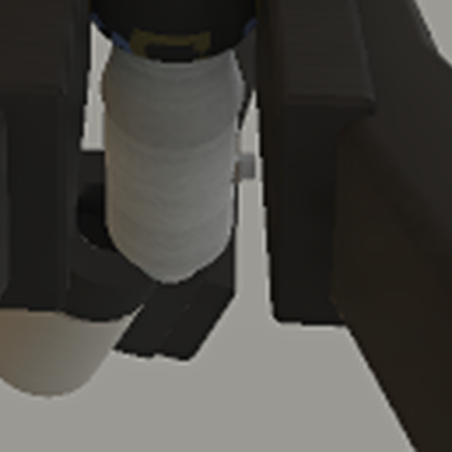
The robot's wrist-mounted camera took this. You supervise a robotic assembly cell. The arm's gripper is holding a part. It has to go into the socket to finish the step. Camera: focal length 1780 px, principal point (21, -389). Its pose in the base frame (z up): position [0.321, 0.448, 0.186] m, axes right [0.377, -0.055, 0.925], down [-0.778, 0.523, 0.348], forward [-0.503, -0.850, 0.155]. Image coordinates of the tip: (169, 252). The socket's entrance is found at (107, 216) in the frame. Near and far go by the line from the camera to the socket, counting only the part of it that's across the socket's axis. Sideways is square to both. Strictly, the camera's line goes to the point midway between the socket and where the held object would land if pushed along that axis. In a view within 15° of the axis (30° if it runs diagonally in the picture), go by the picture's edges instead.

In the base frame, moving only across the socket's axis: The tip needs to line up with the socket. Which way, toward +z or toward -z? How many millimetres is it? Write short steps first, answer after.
Move to the right ≈ -7.0 mm, along [0.01, 0.44, 0.90]
Move away from the viewer ≈ 6.3 mm, along [0.12, -0.89, 0.43]
z: -7.0 × 0.9 + 6.3 × 0.43 = -3.6 mm
So: -z, 3.6 mm
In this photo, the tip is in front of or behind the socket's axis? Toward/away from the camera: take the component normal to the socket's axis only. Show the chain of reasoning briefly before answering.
Tip at (169, 252), socket at (107, 216)
Gap along the axis ≈ 9.5 mm
Pushed straight in, it lands at (135, 301)
Its miss has a component of 51.3 px toward the viewer
Scale that way ≈ 8.07 px/mm
Offset = 51.3 / 8.07 = 6.4 mm
So: In front
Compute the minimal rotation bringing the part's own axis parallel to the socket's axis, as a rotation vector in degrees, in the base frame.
[2, -20, -1]
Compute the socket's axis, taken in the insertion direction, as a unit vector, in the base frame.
[-0.99, -0.11, 0.06]
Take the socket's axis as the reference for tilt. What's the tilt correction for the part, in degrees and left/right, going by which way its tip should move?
18° left
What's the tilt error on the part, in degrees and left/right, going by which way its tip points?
18° right
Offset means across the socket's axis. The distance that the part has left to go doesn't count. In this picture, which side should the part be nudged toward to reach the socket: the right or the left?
It should be nudged toward the left.
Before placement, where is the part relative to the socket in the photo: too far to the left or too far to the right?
It's too far to the right.
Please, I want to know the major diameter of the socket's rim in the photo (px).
76 px
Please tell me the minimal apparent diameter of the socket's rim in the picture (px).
59 px
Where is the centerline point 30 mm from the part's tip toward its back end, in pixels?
(172, 58)
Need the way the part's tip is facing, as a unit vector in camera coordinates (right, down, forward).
[0.04, 0.78, 0.62]
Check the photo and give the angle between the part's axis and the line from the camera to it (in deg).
32 degrees
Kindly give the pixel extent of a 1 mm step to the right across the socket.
9.9
